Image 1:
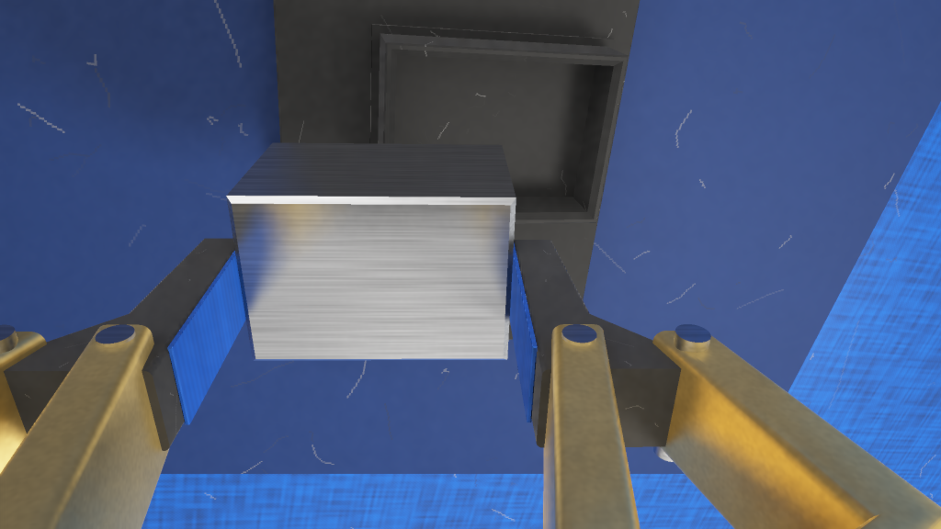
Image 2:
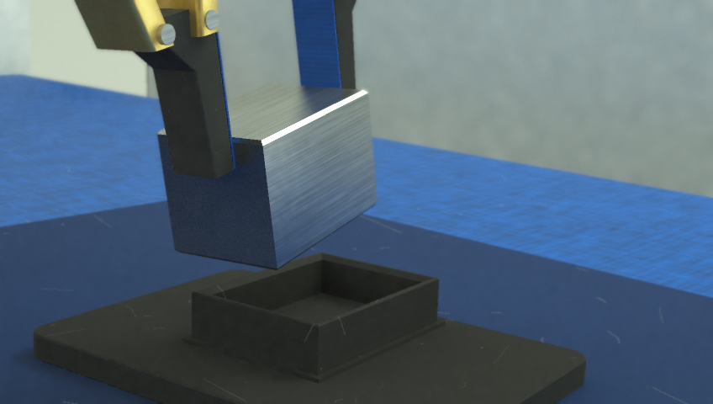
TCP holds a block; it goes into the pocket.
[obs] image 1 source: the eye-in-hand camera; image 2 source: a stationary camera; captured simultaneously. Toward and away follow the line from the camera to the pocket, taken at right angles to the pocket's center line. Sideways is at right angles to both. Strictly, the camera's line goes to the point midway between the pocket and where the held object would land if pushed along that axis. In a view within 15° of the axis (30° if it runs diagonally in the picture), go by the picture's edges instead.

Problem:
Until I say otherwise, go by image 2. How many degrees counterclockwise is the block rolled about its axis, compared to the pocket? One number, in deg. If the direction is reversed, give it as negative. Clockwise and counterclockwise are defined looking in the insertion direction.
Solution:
4

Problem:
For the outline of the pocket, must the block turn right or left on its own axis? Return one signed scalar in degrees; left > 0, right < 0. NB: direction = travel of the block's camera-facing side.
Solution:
4

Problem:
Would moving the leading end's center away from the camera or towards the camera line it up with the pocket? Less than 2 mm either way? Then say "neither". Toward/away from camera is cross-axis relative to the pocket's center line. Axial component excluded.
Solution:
away

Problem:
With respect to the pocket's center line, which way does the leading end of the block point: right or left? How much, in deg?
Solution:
right, 7°

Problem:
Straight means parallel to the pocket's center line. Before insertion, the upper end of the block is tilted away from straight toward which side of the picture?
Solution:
Left

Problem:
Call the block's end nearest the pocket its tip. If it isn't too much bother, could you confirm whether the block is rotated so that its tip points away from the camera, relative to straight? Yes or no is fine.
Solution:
Yes

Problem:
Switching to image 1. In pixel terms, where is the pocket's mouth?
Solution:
(502, 142)

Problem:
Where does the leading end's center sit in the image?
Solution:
(391, 214)

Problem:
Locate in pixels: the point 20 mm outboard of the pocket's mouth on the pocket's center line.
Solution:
(524, 168)

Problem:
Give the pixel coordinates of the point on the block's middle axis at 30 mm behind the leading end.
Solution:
(378, 277)

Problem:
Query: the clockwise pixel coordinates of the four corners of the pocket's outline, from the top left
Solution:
(397, 56), (616, 67), (589, 214), (392, 215)

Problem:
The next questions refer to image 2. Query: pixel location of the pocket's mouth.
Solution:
(319, 284)

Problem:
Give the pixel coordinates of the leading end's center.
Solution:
(280, 228)

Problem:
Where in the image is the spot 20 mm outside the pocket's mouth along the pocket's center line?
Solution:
(321, 219)

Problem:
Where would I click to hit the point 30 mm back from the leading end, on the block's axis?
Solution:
(267, 121)

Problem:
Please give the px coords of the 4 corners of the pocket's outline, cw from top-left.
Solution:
(206, 291), (322, 254), (426, 278), (316, 320)

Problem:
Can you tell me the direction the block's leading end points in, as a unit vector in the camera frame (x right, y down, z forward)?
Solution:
[0.08, 0.93, 0.35]

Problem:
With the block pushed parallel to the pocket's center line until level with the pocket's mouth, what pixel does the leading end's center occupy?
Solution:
(278, 315)

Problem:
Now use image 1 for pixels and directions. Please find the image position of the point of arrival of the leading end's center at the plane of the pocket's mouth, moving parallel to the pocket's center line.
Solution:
(380, 177)

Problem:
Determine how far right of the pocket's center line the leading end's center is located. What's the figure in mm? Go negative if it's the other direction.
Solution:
-31.7
